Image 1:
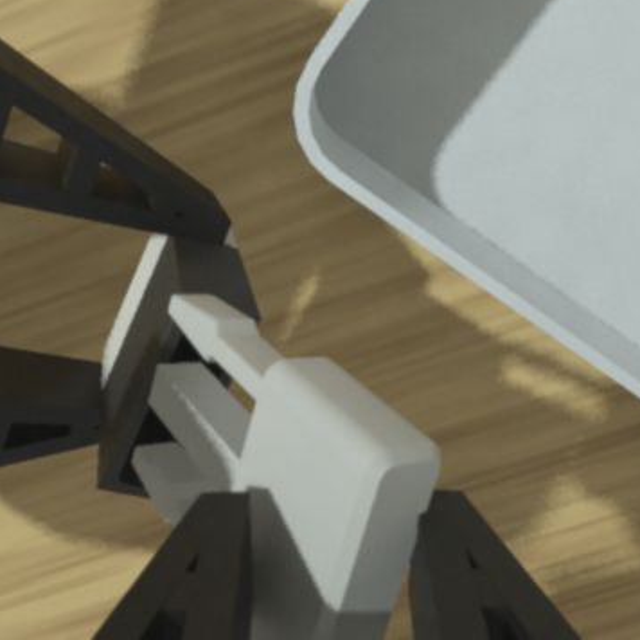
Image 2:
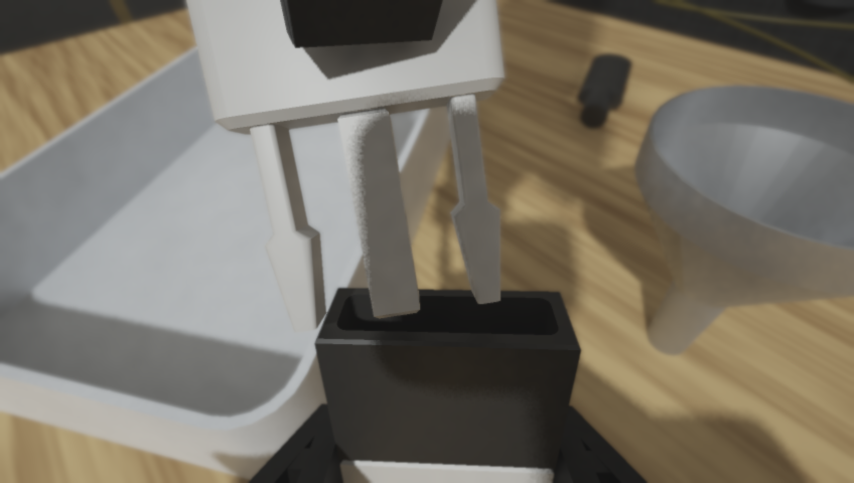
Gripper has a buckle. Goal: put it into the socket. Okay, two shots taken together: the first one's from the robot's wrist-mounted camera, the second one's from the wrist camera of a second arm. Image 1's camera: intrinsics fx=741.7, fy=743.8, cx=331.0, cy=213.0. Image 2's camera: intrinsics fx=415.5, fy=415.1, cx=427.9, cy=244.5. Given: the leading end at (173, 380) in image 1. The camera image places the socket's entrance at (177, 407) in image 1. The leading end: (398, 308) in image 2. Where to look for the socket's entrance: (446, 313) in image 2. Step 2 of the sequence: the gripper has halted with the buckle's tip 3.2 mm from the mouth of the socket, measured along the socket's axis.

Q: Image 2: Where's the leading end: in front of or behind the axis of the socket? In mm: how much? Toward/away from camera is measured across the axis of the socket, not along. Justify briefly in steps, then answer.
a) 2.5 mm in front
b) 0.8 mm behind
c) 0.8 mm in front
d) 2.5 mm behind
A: Image 2: leading end at (398, 308), socket at (446, 313)
Image 1: leading end at (173, 380), socket at (177, 407)
Let g be the gap along the axis, d the offset away from image 2's camera, and s the offset to the right in image 2
s ≈ -6.0 mm
In image 2 it looks 0.6 mm out along the axis: 0.77 g + 0.63 d + 0.04 s = 0.6
In image 1 it looks -0.2 mm across the axis (right is positive): 0.93 d - 0.36 s = -0.2
Solving: g = 3.2 mm, d = -2.5 mm
Final answer: a
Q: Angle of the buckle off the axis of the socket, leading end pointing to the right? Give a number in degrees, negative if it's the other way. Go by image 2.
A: +7
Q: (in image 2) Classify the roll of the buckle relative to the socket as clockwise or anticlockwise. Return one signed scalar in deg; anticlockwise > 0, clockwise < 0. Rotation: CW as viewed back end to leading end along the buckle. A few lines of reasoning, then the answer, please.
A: Across its leading end, its midline runs from (300, 323) to (496, 293)
Matched to the socket, that would run from (304, 319) to (497, 296)
So it's rolled about 7° anticlockwise
Final answer: +7
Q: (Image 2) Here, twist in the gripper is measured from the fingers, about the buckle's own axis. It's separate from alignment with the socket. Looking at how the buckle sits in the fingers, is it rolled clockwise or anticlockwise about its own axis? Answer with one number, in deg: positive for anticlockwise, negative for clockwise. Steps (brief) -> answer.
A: Across its leading end, its midline runs from (300, 323) to (496, 293)
Square in the fingers, that would run from (297, 335) to (485, 285)
So it's rolled about 19° clockwise
Final answer: -19
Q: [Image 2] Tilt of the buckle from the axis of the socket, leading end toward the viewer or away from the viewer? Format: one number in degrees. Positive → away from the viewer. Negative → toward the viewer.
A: -20
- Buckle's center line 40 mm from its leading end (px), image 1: (361, 599)
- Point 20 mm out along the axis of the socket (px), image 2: (446, 165)
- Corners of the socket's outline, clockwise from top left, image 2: (347, 294), (549, 298), (561, 335), (334, 330)
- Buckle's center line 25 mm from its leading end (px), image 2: (361, 93)
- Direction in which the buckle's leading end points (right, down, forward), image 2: [0.15, 0.97, 0.18]
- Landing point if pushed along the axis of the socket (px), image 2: (399, 328)
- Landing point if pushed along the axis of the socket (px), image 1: (171, 366)
